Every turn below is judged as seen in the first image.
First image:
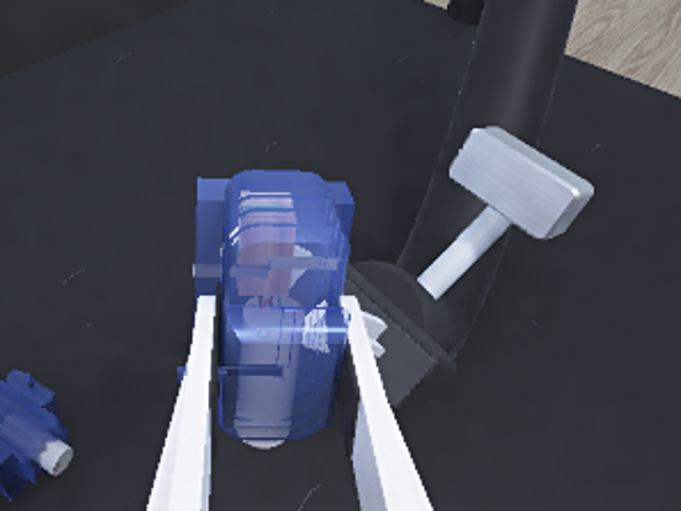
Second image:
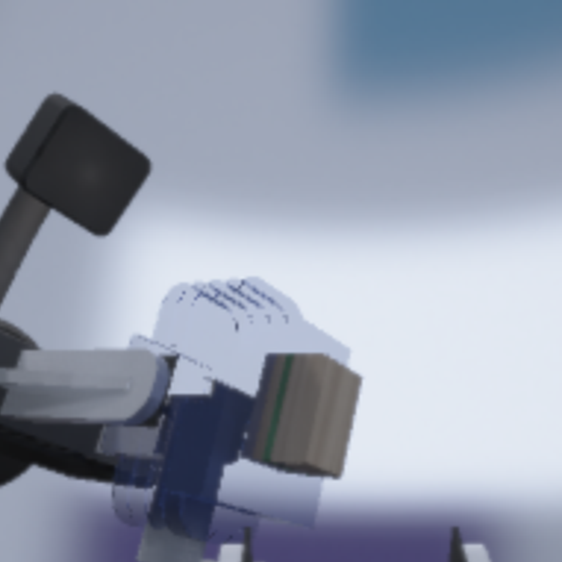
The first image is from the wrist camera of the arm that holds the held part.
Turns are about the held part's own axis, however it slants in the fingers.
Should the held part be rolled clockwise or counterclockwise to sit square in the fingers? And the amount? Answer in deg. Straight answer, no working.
Counterclockwise, 3°
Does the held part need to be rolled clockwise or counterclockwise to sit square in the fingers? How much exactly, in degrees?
Counterclockwise, 3°
